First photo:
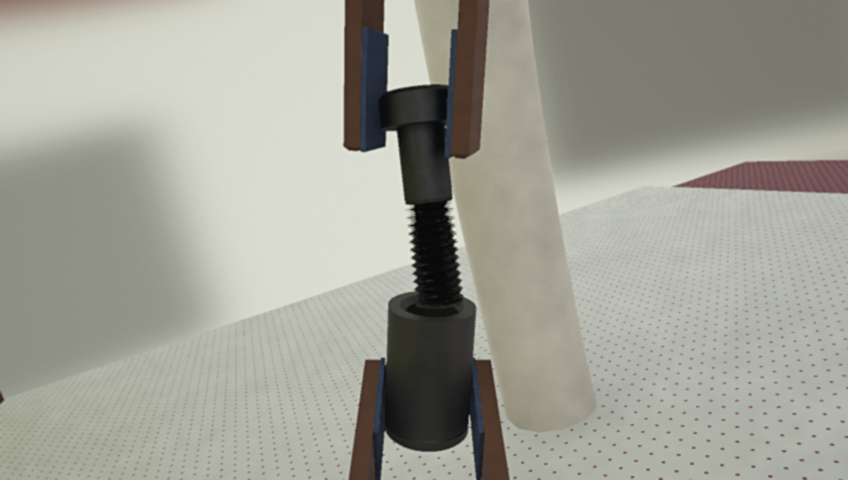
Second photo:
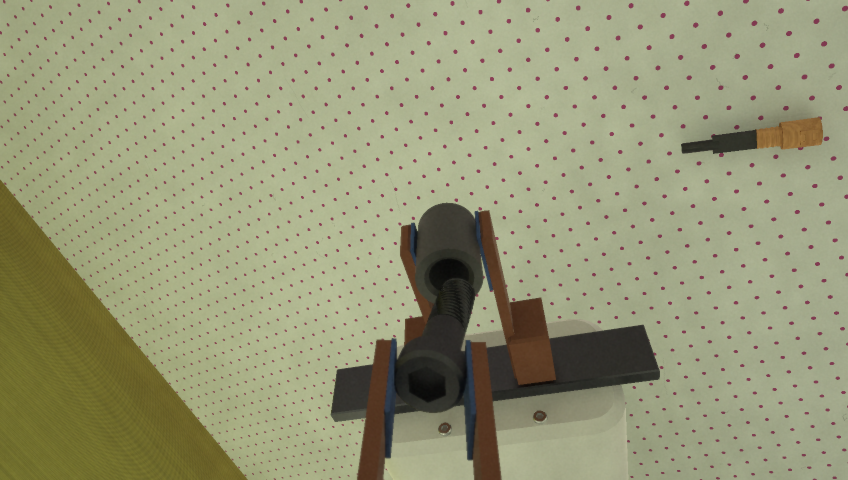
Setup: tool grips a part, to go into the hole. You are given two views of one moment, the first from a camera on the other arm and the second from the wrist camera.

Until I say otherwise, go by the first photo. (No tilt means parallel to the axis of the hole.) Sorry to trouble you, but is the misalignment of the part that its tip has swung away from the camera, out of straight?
No
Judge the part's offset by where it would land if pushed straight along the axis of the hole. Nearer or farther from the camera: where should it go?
farther
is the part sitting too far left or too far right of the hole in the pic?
too far right
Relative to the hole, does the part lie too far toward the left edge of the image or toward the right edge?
It lies too far toward the right edge.
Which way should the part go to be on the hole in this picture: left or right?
left
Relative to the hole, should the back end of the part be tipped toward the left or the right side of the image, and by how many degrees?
Toward the right side, 9.0 degrees
